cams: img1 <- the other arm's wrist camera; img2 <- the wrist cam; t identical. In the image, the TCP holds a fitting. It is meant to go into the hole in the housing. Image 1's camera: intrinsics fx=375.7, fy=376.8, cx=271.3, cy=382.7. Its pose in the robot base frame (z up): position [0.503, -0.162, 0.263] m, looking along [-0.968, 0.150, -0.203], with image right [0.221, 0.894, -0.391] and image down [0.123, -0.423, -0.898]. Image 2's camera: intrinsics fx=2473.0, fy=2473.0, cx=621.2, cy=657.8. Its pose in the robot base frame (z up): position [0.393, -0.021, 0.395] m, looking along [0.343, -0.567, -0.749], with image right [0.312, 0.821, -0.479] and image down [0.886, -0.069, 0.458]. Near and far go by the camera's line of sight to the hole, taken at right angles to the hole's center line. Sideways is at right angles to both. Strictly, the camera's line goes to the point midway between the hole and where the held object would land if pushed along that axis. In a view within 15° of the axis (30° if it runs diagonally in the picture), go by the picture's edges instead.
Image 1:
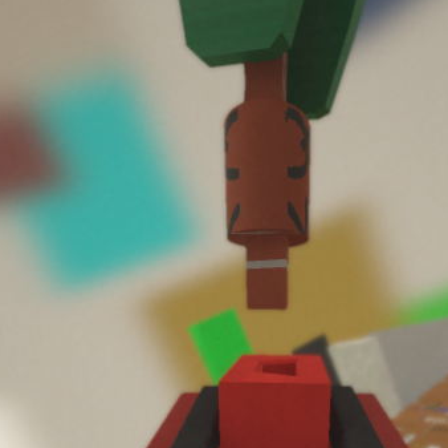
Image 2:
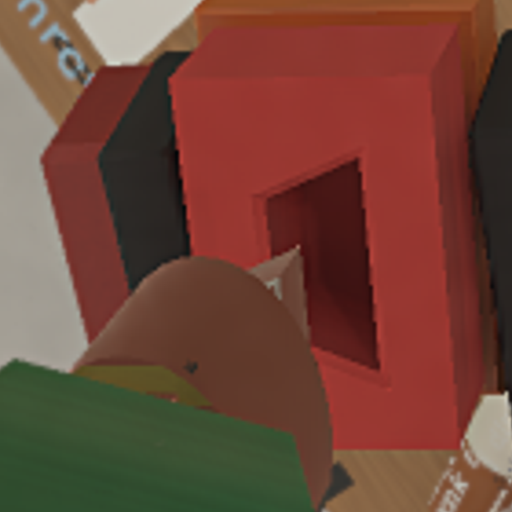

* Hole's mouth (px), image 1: [278, 366]
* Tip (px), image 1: [268, 309]
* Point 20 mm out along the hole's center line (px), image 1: [279, 268]
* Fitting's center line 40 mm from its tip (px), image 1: [267, 81]
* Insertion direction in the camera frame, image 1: [0.00, 0.97, 0.23]
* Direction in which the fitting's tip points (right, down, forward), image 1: [0.00, 0.98, 0.21]
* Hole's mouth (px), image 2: [319, 271]
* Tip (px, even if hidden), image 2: [263, 356]
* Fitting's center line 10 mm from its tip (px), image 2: [230, 407]
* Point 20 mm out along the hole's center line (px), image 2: [262, 372]
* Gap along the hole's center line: 12 mm
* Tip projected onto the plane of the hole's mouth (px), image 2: [297, 297]
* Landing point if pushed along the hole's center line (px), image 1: [268, 368]
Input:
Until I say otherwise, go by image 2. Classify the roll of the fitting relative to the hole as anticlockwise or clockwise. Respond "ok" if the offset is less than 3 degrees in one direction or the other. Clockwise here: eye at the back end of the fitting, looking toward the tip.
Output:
ok
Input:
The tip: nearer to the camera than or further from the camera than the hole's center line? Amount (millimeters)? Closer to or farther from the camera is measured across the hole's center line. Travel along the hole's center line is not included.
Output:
Further, 3 mm
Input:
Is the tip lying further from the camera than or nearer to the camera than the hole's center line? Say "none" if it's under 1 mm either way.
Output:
Further
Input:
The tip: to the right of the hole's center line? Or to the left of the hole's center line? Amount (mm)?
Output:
0 mm
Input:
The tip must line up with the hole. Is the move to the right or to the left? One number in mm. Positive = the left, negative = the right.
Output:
0
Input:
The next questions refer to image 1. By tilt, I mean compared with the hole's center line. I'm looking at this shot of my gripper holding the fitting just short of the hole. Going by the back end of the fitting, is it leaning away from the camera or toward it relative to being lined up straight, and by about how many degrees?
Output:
Away from the camera, 1.5°
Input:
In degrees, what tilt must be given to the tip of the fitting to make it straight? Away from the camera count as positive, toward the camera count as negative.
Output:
+1.5°
